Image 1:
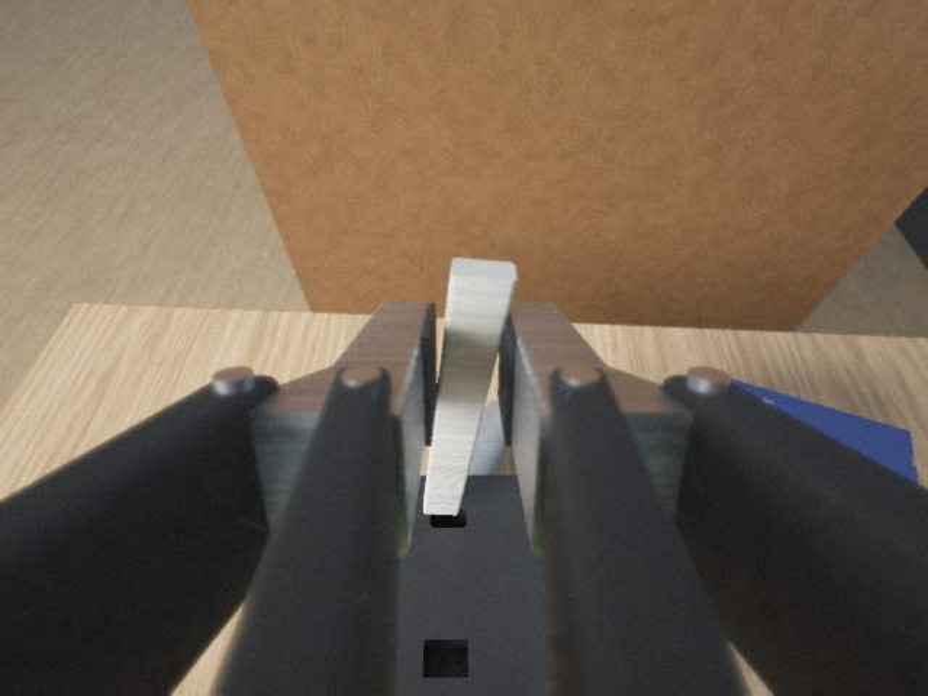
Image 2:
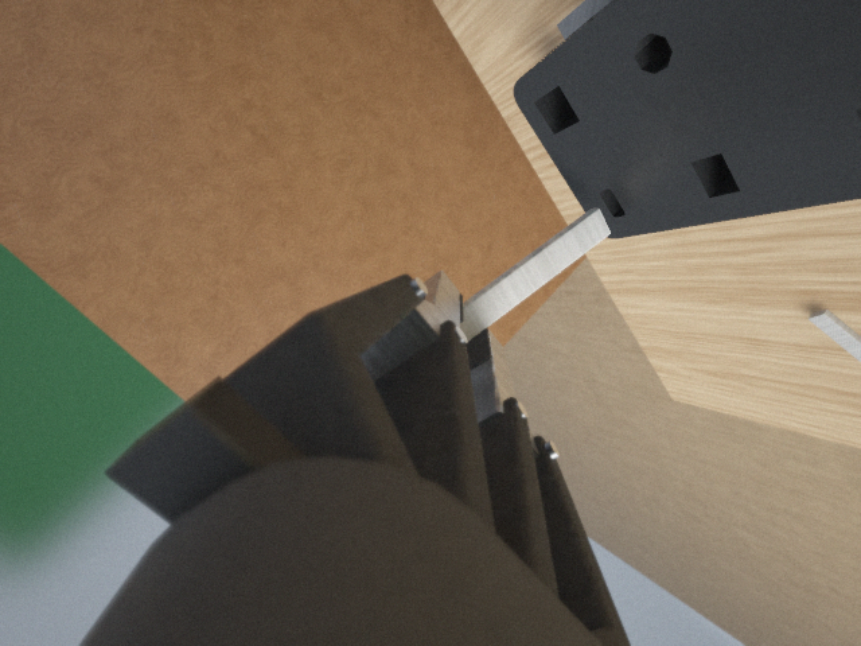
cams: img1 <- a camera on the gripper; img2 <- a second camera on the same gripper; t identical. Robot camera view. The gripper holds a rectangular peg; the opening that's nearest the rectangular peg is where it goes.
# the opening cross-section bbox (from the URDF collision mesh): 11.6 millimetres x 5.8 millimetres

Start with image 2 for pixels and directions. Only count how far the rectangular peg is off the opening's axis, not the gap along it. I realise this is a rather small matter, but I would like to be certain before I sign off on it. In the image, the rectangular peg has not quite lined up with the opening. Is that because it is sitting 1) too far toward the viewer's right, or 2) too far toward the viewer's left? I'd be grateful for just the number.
1

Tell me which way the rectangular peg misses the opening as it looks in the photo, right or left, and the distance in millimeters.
Right, 1.4 millimeters

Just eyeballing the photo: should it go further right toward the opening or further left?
It should go further left.

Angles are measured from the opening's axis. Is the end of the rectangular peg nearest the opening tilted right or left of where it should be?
right

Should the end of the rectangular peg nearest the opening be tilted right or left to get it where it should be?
left

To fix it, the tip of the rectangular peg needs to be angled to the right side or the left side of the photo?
It needs to be angled to the left side.

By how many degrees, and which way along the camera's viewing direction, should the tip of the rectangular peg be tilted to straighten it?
4° away from the camera

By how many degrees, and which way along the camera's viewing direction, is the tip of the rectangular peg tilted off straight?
4° toward the camera

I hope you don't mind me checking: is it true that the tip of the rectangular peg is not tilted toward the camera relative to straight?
No

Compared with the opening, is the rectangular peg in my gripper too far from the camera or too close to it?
It's too far from the camera.

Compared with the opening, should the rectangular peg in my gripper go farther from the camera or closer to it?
It should go closer to the camera.

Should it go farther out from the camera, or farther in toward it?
Farther in toward the camera, 2.1 mm.
